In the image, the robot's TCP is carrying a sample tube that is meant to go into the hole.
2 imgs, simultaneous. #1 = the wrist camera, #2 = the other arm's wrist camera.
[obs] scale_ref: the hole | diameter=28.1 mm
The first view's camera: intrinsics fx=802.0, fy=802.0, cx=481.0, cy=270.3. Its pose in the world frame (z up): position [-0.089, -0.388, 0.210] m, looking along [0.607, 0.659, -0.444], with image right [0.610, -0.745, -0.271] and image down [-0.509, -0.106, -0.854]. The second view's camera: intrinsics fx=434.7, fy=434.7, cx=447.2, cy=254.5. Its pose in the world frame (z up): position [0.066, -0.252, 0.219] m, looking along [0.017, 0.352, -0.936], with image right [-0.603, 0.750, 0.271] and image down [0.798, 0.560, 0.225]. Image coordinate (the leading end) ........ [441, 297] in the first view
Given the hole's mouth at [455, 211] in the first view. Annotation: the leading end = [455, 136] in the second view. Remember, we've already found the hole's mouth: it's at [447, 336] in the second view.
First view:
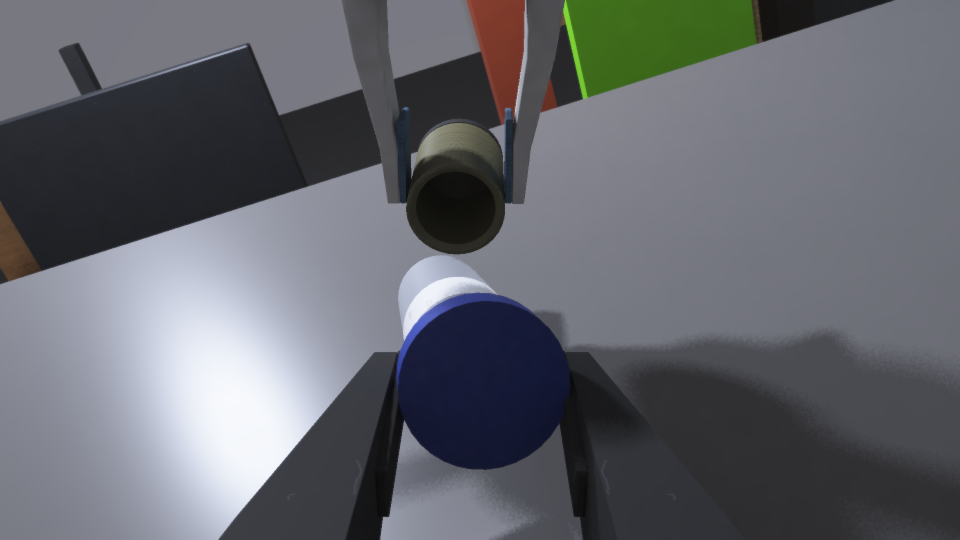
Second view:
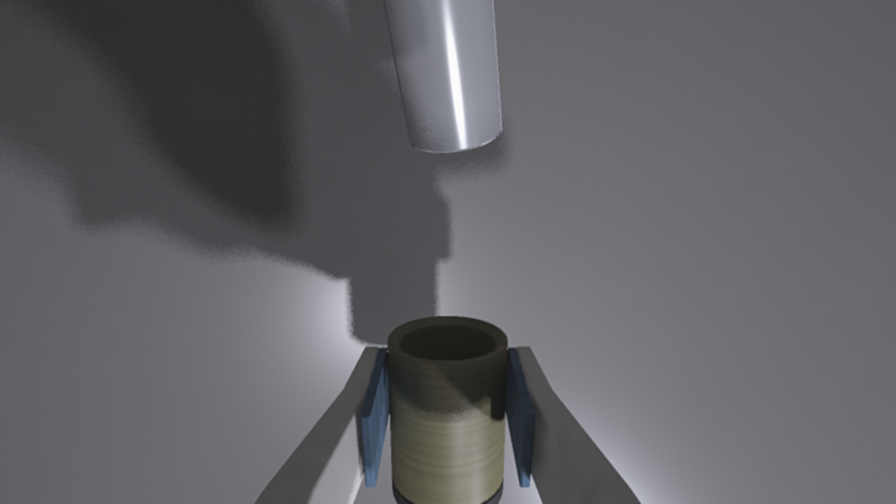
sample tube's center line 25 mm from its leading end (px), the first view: [448, 313]
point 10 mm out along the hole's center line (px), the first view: [454, 223]
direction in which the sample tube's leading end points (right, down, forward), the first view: [-0.13, -0.13, 0.98]
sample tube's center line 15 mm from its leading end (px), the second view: [448, 78]
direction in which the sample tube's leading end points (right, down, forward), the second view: [0.14, 0.82, 0.55]
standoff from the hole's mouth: 56 mm
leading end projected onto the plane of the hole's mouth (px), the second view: [454, 333]
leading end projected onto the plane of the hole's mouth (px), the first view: [449, 215]

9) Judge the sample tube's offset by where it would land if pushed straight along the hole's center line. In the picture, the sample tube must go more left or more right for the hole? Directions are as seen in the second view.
More left

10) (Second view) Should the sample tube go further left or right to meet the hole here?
left

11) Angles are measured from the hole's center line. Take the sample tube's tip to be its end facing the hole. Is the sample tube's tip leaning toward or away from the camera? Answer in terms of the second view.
It's leaning away from the camera.

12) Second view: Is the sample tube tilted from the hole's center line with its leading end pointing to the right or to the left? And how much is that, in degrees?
8° right

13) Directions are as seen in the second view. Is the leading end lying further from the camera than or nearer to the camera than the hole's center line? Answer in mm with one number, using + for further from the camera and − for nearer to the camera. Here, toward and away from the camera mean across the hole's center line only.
2

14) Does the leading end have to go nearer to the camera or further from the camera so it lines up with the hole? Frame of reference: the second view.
nearer
